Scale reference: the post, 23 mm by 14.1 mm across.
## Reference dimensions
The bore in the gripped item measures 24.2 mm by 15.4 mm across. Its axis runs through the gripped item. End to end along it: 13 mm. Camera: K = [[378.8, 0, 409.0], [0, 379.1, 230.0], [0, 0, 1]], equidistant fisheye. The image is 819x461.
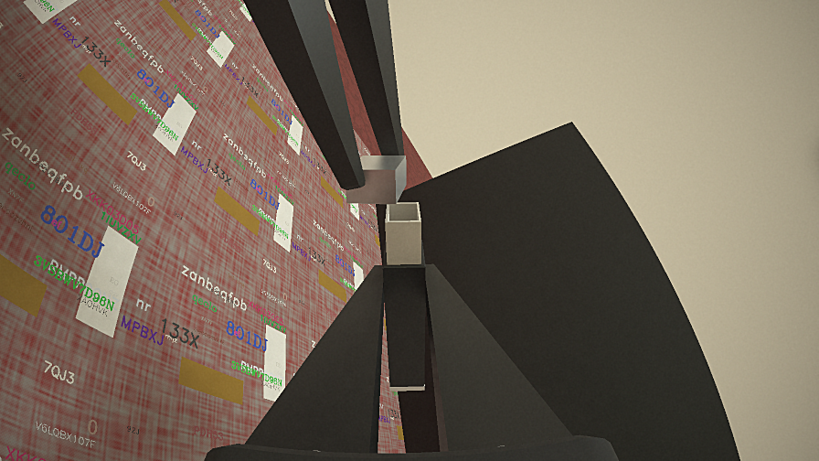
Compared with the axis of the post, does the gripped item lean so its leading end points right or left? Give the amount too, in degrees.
0.1 deg left
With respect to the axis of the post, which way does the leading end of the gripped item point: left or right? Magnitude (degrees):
0.1 deg left
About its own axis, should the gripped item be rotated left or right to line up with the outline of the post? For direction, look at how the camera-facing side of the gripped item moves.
right
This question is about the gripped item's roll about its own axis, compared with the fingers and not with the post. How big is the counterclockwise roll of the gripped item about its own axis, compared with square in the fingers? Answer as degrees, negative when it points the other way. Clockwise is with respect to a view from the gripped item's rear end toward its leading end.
15.6
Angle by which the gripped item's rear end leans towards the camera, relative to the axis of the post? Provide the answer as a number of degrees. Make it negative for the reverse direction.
-1.5
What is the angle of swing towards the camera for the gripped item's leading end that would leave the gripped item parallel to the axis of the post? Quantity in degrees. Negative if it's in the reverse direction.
-1.5
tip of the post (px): (402, 211)
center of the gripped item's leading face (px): (378, 193)
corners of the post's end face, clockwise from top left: (386, 203), (418, 202), (421, 221), (385, 222)
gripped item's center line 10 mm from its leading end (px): (377, 170)
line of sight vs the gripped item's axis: 73.6 deg
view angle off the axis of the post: 69.3 deg
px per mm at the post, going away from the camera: 0.8
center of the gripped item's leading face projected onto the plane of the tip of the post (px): (379, 212)
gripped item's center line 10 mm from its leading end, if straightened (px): (377, 170)
